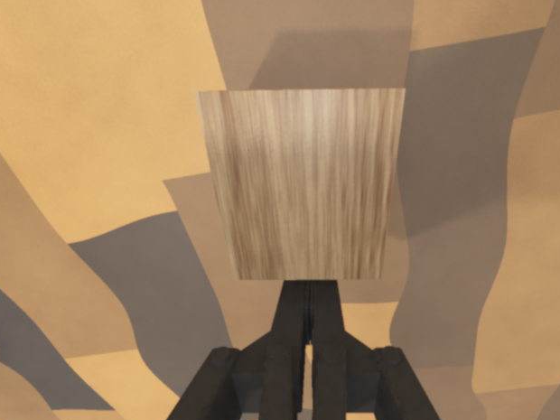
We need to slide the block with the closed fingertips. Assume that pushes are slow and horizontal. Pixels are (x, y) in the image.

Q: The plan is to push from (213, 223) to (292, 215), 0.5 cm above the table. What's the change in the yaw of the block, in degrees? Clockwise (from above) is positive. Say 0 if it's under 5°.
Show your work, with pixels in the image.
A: In the image, it goes mostly right.
The center of mass is at (307, 174). Projected to the push's height, it's at (309, 160).
The push's line passes below the center of mass.
Pushing right, below the center of mass, turns it counterclockwise.
Answer: -42
